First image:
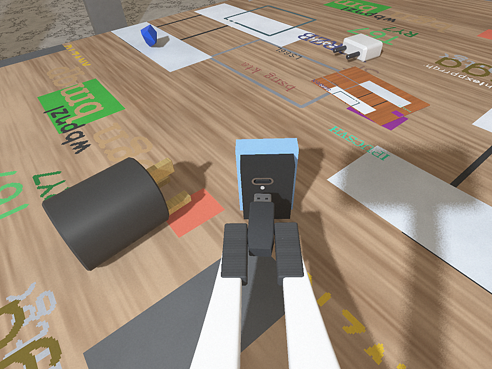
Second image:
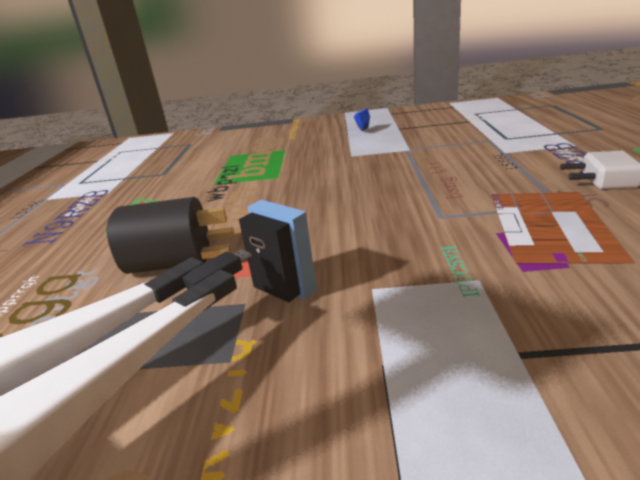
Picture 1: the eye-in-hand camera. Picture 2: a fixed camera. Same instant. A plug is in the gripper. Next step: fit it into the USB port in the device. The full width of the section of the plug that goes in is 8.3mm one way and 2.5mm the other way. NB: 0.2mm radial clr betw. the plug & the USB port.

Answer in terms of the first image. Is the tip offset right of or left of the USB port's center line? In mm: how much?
Left, 0.1 mm
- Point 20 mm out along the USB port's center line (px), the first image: [263, 213]
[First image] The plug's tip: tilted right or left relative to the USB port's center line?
Right
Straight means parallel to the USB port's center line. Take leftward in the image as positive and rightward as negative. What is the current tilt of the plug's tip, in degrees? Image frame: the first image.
-3.6°
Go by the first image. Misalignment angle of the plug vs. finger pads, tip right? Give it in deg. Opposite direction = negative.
3.6
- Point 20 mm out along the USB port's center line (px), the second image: [224, 262]
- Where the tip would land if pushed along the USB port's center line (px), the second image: [257, 246]
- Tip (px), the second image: [246, 253]
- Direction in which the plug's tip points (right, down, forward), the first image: [0.08, -0.71, 0.70]
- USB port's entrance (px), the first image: [262, 181]
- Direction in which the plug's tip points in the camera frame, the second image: [0.68, -0.43, 0.59]
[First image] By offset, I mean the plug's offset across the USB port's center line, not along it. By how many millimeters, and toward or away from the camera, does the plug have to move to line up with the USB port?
2.2 mm toward the camera.
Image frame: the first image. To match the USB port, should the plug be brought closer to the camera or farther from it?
Closer
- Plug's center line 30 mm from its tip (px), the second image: [192, 284]
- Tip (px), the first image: [262, 195]
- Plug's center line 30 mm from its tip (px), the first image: [260, 249]
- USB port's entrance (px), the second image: [257, 242]
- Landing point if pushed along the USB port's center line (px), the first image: [262, 184]
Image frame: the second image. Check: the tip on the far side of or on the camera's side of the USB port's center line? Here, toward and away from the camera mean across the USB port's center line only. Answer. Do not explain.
Far side
